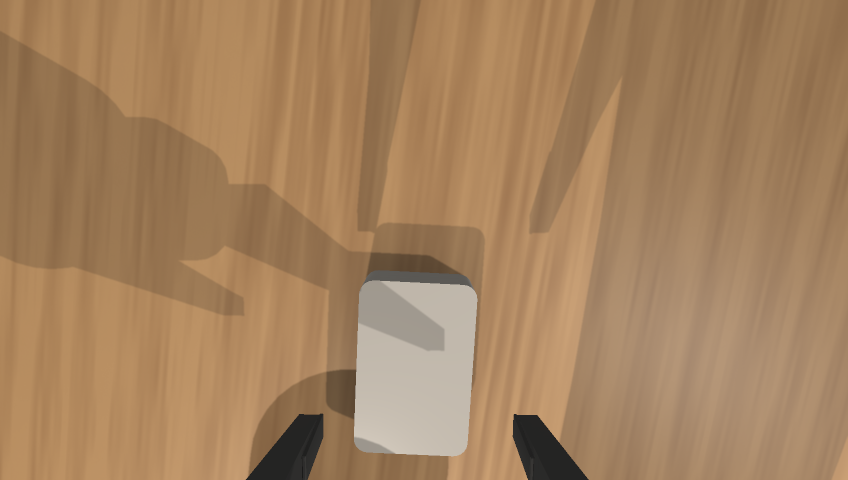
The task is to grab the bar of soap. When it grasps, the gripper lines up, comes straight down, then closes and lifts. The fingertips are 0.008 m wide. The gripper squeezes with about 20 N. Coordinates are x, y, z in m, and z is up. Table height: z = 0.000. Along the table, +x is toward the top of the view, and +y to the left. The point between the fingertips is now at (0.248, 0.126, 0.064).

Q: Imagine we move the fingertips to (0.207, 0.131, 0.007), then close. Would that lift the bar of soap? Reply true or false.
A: false

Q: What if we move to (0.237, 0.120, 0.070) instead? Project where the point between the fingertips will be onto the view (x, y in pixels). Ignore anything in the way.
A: (438, 464)

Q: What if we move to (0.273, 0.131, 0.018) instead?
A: (408, 317)

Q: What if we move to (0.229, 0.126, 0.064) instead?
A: (418, 477)

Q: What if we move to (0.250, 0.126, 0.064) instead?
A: (418, 420)

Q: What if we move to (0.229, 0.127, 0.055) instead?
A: (417, 463)
